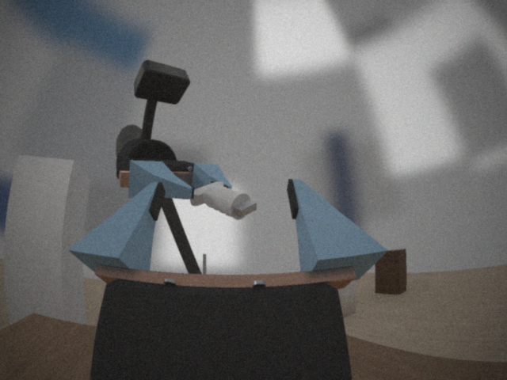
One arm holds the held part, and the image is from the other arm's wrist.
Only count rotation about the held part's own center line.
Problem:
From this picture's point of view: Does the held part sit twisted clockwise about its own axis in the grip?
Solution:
no
